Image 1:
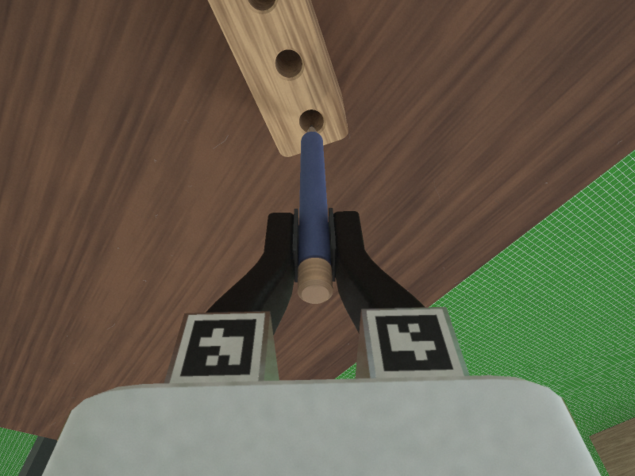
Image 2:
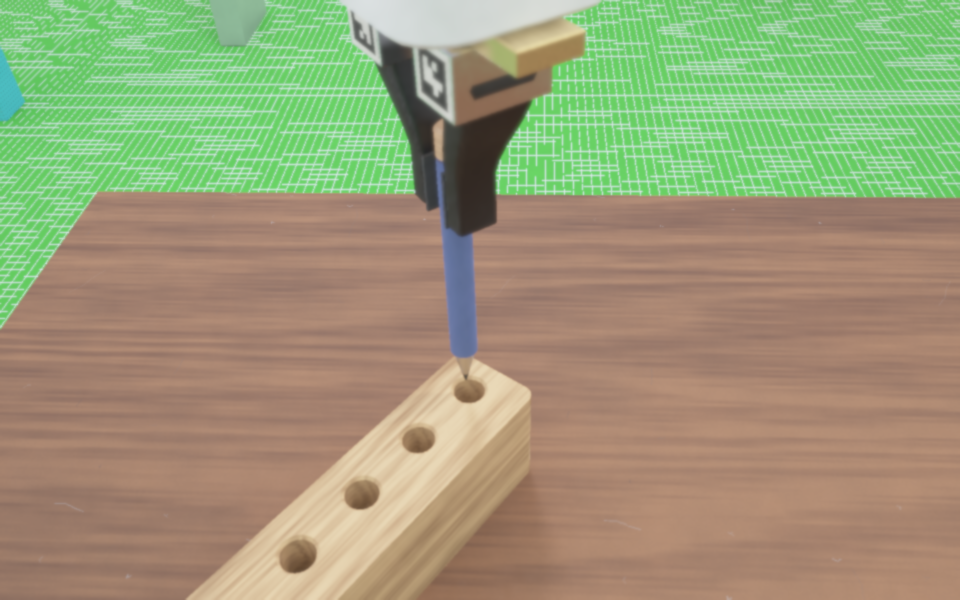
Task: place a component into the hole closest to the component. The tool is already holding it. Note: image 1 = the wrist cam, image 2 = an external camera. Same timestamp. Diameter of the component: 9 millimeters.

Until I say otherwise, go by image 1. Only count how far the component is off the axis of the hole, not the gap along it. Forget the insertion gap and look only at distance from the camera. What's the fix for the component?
Move it away from the camera.

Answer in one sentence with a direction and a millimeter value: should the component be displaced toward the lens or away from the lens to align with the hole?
It should be displaced 1.0 mm away from the lens.

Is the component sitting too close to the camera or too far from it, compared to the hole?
Too close
